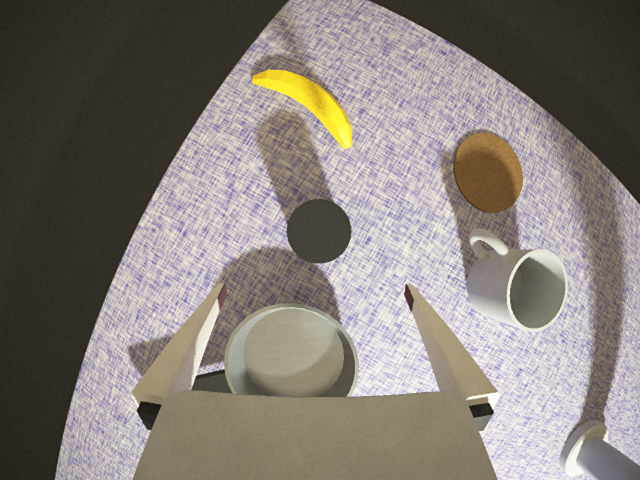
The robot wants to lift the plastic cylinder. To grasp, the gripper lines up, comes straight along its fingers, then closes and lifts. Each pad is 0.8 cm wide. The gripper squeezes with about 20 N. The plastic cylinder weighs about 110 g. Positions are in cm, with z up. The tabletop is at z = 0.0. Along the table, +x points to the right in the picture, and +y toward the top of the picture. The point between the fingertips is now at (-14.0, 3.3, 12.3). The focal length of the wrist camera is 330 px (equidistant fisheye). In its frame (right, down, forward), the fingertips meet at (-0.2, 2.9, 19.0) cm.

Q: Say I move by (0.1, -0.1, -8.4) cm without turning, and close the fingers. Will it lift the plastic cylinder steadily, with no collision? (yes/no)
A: no

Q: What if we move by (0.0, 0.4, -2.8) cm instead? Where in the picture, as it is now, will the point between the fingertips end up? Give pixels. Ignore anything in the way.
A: (315, 279)

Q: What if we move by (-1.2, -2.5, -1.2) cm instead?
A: (296, 326)

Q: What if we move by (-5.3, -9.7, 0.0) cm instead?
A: (236, 432)

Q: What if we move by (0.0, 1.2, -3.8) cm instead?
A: (315, 266)

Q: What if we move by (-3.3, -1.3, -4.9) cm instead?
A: (271, 298)

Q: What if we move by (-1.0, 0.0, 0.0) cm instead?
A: (299, 290)

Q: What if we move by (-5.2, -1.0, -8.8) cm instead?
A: (255, 288)

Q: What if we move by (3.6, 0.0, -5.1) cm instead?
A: (364, 281)
